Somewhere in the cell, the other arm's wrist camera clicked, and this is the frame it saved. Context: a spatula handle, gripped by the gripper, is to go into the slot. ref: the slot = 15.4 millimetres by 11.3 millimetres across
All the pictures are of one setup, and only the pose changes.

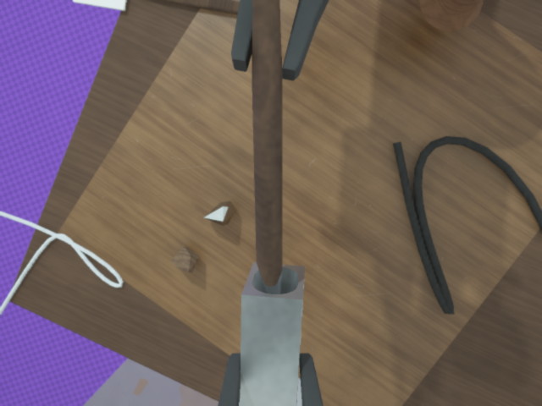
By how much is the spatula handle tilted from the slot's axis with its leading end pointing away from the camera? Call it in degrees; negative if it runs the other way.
4
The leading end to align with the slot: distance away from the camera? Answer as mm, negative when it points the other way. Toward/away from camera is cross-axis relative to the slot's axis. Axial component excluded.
5.0
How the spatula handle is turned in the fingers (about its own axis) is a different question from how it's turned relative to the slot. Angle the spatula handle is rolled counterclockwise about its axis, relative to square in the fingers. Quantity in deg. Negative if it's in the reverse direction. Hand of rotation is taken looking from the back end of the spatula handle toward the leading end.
25
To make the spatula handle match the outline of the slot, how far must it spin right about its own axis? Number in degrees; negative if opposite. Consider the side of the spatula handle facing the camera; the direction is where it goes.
-24
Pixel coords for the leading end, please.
[269, 280]
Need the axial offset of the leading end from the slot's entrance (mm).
2.2 mm

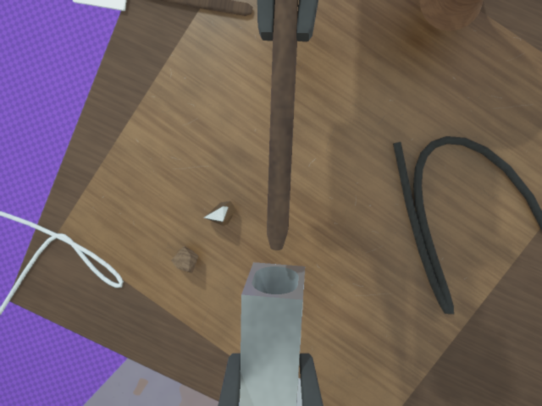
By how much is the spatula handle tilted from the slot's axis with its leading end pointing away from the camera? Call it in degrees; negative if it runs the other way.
0
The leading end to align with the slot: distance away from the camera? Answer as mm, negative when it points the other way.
0.0
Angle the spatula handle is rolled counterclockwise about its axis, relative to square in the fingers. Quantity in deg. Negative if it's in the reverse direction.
0
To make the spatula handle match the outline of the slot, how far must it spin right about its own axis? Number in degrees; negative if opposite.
0
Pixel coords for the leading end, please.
[277, 246]
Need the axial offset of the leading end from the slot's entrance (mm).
9.0 mm

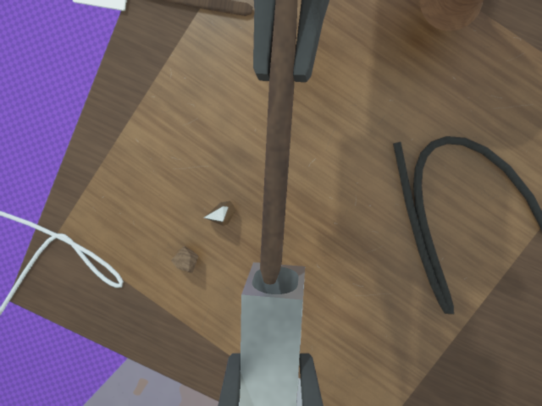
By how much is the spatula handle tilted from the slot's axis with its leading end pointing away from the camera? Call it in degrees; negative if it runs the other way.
4
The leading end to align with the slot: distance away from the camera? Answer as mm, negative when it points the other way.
1.4
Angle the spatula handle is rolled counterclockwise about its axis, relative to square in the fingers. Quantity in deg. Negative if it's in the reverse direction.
6
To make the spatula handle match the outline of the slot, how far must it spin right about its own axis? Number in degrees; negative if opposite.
0
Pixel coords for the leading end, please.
[270, 278]
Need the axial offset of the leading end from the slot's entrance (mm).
0.8 mm
